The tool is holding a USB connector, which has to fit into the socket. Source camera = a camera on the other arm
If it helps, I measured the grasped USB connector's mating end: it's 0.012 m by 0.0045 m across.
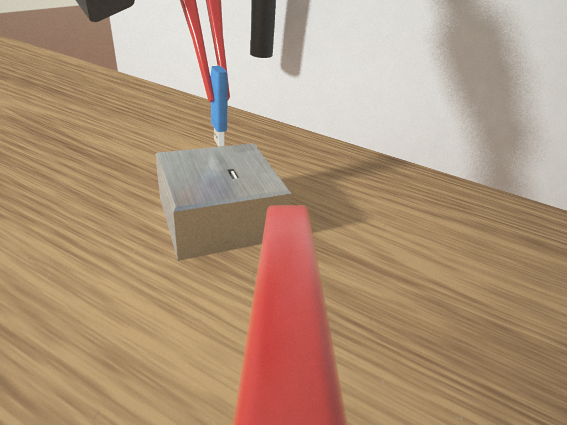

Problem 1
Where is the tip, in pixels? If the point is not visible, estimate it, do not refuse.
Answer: (219, 142)
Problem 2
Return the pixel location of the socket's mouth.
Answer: (233, 173)
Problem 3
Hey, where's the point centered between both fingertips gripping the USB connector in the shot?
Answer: (219, 100)
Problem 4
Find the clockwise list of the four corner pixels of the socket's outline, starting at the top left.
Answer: (227, 169), (233, 168), (239, 178), (232, 178)
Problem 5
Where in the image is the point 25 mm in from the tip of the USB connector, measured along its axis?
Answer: (219, 109)
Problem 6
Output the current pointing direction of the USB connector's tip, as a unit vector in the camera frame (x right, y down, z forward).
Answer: [-0.10, 0.80, 0.59]
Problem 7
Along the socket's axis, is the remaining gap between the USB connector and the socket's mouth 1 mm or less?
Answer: no
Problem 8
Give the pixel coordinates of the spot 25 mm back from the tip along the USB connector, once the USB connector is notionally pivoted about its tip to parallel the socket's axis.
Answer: (218, 109)
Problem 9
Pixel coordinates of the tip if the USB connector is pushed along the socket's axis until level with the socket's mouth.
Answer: (219, 151)
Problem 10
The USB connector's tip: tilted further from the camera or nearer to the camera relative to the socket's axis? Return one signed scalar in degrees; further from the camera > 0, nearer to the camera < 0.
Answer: -0.1
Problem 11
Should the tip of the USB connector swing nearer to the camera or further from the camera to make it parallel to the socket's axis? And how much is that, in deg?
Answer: 0.1 degrees further
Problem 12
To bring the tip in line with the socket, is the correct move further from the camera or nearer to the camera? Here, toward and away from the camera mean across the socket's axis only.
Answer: nearer
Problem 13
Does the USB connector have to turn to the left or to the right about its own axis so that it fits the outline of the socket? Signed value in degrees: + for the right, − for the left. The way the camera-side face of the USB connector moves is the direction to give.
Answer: -1.4
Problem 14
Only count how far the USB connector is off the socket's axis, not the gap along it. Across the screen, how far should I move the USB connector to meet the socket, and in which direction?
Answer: 10 mm to the right
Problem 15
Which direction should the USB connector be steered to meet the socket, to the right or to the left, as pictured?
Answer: It should be steered to the right.
